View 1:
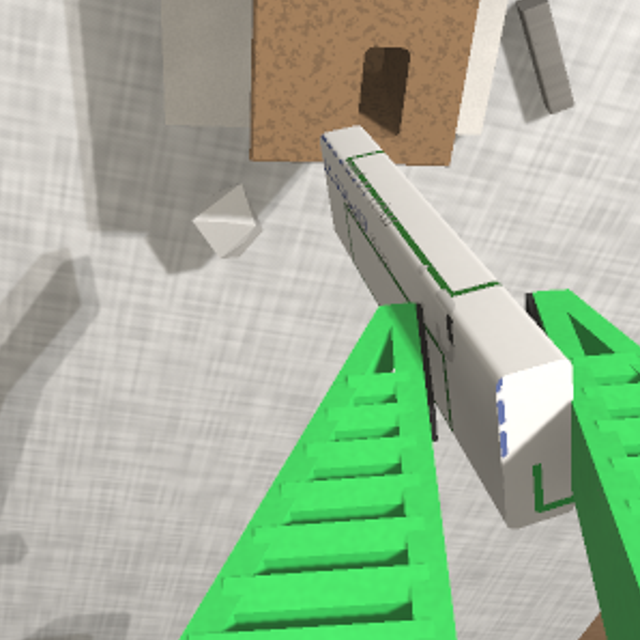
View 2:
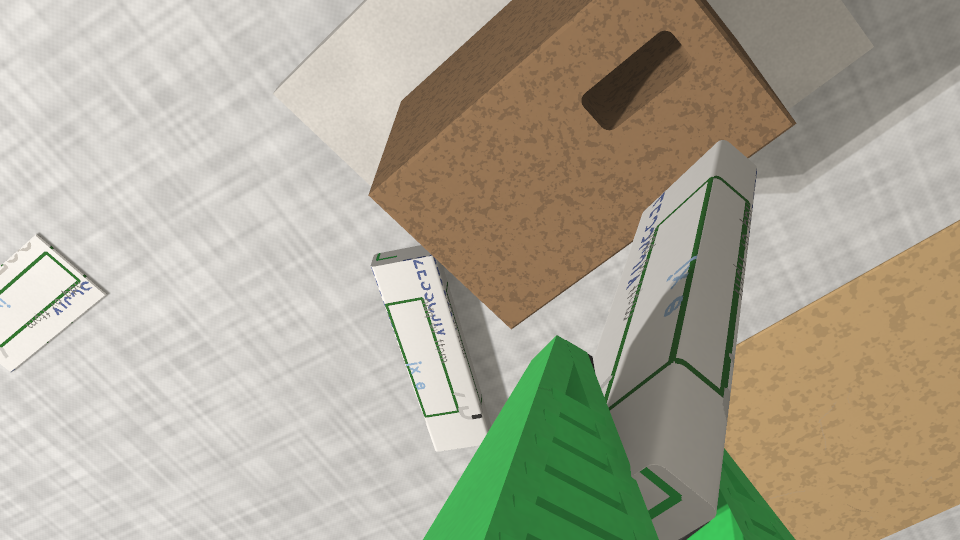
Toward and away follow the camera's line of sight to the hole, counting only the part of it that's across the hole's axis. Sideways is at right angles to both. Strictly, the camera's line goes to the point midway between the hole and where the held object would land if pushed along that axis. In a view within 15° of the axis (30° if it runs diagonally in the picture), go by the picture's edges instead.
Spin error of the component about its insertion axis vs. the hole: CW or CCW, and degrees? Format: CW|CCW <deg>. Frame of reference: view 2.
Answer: CCW 11
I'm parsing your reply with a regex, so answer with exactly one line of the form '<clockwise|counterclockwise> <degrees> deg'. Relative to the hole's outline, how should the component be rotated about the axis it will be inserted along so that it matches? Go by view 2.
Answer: clockwise 11 deg
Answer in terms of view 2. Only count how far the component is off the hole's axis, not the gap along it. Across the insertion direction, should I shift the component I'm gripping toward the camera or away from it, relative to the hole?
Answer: I should shift it toward the camera.
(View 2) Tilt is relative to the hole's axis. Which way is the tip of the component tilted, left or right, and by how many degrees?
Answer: Right, 14 degrees
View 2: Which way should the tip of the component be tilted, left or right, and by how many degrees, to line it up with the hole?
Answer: Left, 14 degrees
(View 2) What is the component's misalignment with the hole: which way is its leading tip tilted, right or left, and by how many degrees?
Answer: Right, 14 degrees
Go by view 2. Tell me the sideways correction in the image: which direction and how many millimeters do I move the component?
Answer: Left, 3.3 mm
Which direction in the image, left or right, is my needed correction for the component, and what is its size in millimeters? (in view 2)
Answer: Left, 3.3 mm
